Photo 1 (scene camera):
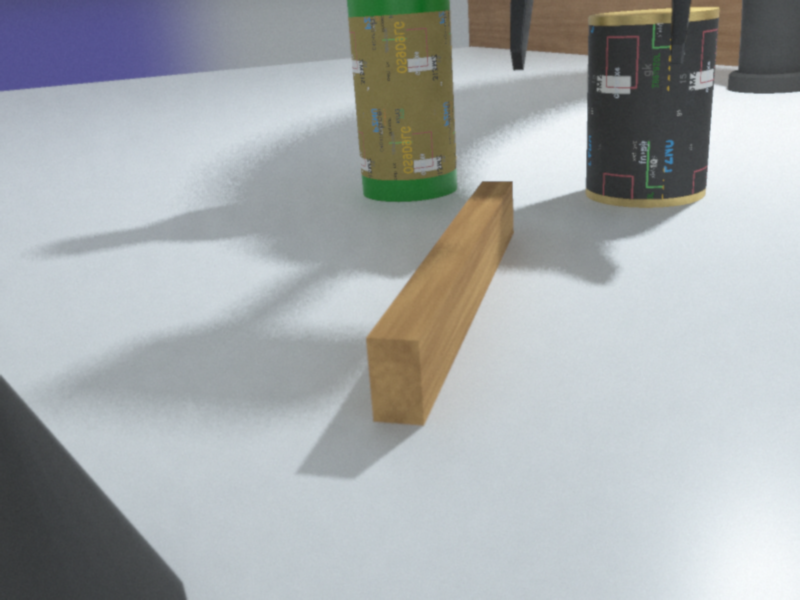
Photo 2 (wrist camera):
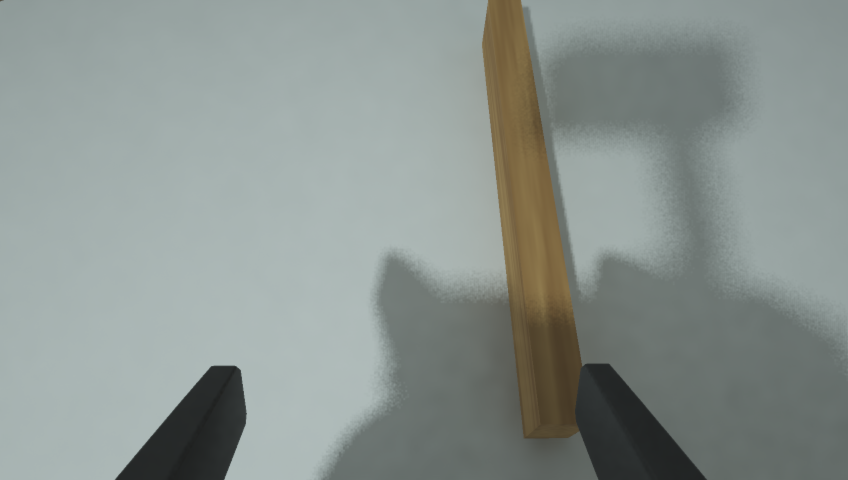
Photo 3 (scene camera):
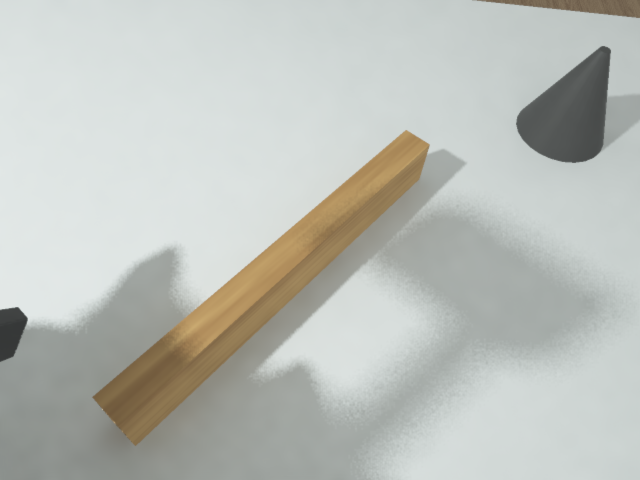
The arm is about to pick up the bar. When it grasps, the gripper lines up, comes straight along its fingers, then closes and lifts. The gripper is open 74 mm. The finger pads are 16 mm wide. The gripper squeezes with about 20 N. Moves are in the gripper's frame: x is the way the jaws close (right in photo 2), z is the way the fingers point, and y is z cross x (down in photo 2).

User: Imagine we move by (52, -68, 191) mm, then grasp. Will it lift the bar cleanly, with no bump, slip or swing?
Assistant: Yes.

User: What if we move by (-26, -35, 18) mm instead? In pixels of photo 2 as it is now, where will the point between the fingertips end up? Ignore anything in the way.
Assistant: (296, 216)

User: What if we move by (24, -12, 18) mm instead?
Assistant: (510, 304)
